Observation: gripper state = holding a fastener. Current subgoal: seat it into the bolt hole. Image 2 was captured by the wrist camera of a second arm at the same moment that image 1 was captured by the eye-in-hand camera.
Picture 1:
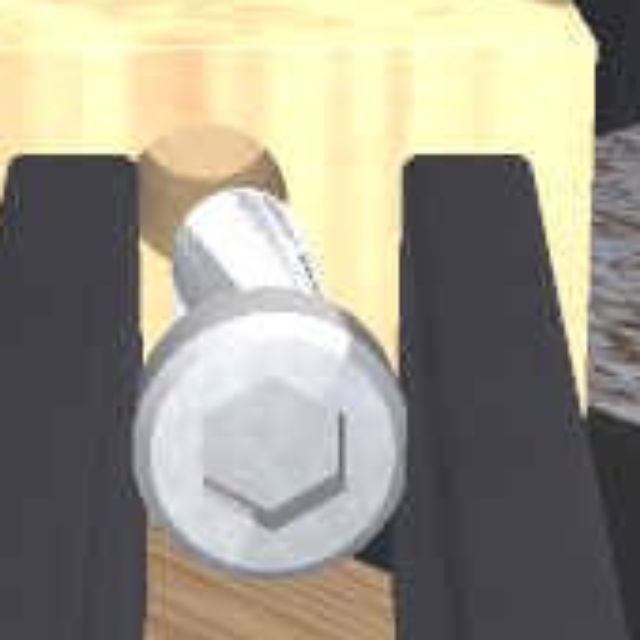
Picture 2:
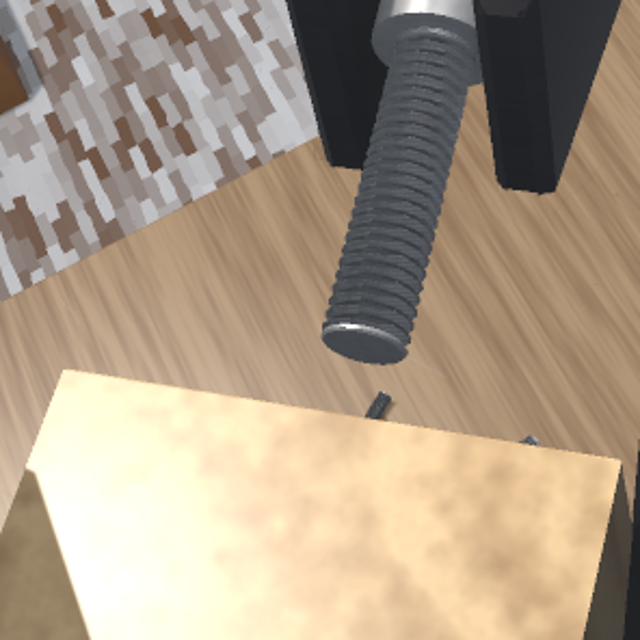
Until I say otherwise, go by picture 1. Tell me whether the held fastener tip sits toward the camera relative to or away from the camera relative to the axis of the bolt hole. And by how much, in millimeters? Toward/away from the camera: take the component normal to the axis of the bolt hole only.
Toward, 0.1 mm
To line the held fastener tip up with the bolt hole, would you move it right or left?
Left
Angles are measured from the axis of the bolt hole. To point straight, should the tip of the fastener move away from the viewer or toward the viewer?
toward
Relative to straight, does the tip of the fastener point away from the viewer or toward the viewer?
away
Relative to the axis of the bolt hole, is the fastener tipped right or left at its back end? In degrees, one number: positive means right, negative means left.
2
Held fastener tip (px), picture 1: (240, 253)
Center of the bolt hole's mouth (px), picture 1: (206, 202)
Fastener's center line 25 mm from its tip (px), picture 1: (269, 434)
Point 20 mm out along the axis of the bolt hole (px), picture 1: (206, 355)
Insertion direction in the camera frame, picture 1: [-0.02, -0.26, 0.97]
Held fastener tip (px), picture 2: (363, 347)
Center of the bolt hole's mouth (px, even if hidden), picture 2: (352, 460)
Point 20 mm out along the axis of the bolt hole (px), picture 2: (430, 196)
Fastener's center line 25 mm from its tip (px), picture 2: (441, 28)
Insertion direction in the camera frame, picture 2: [-0.28, 0.88, -0.39]
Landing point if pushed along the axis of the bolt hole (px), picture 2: (330, 455)
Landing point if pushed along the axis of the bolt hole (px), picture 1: (237, 199)
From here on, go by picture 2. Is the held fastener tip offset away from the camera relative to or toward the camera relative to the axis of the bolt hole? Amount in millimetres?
Away, 0.4 mm
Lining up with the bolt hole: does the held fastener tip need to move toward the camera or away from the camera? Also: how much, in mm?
Toward, 0.4 mm
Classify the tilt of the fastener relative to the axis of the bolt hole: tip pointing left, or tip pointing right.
Right
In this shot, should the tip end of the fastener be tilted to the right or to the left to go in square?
It should be tilted to the left.
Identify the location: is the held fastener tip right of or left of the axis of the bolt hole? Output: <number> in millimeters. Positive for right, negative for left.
-1.4
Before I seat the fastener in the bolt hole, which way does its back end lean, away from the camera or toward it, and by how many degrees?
Toward the camera, by 3 degrees.
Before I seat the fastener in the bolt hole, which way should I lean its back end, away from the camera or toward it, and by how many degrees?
Away from the camera, by 3 degrees.
